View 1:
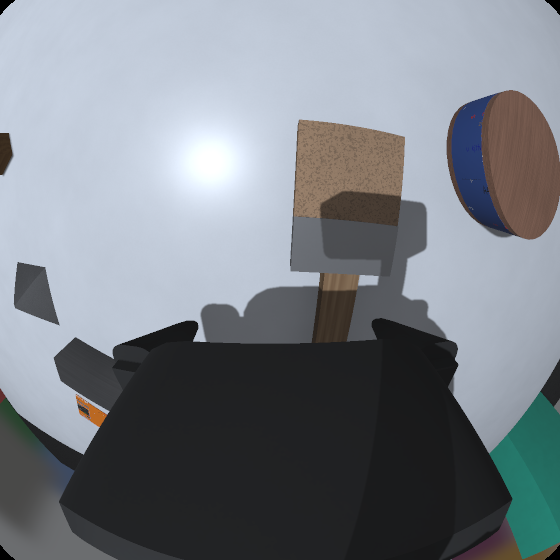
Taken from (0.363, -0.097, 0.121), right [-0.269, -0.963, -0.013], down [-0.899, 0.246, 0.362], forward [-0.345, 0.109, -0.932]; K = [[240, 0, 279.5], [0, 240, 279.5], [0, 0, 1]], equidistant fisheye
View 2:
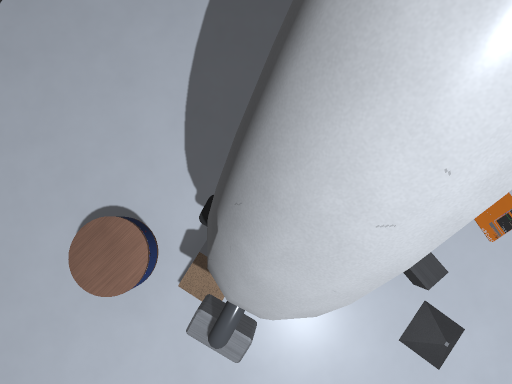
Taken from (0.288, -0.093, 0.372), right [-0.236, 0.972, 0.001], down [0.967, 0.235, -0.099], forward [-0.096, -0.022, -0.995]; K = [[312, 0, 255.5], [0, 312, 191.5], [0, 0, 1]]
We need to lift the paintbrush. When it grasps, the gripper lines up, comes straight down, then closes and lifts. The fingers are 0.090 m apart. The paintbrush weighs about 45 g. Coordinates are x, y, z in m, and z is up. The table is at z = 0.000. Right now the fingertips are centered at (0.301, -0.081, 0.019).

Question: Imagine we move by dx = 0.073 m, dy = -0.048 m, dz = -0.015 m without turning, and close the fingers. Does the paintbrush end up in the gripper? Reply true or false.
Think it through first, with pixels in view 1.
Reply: Open fingertips: (246, 154) and (421, 164)
Their height above the table: 0.005 m
Way in: clear.
The fingers overlap it by 0.007 m from their tips.
Width at the pads: 0.050 m
Once gripped, the pads press on it head-on.
Weight: about 45 g
Center of mass: (341, 260), 0.053 m horizontally from the middle of where it's gripped
The pads can hold that.
Answer: true
